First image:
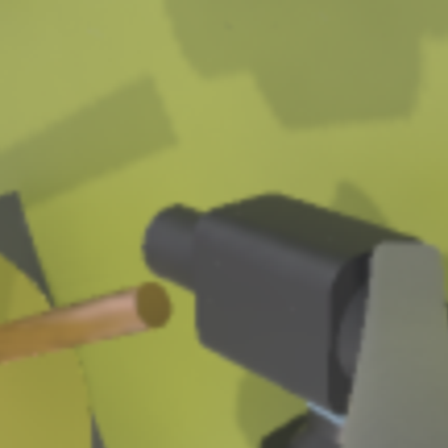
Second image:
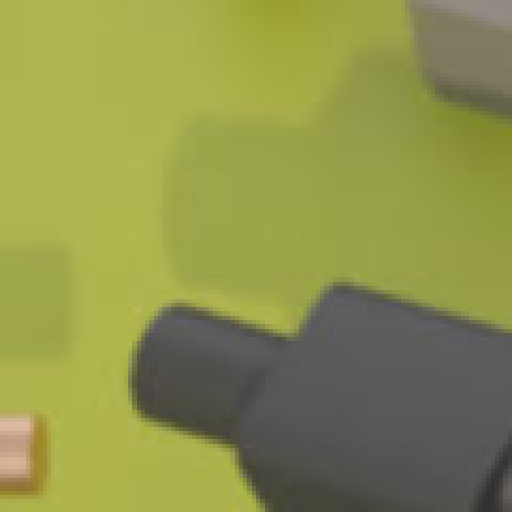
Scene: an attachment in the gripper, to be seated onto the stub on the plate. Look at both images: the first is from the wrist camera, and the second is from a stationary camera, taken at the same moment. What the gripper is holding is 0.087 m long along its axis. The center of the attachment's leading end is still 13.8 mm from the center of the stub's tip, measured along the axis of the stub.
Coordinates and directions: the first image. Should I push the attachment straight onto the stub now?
Not yet. Swing the attachment's tail end 24.9 degrees toward the top of the picture and 9.1 degrees further from the camera, pivoting on its leading end. Shift the attachment 10.9 mm toward the bottom of the picture and 3.1 mm further from the camera. Then push it straight on.
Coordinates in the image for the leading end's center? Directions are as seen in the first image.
(172, 241)
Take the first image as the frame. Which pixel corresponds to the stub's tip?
(153, 305)
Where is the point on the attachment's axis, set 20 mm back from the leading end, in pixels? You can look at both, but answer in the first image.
(240, 269)
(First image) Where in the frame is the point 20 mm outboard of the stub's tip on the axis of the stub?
(221, 288)
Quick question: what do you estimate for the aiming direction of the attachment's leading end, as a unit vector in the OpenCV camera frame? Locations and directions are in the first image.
[-0.75, -0.27, 0.60]
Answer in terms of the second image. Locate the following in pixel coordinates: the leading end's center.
(166, 362)
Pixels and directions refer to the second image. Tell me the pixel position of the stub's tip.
(39, 455)
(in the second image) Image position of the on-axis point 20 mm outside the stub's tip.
(211, 455)
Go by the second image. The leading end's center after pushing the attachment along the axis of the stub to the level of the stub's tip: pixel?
(48, 362)
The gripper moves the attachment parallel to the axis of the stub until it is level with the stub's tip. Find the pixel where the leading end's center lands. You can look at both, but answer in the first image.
(127, 255)
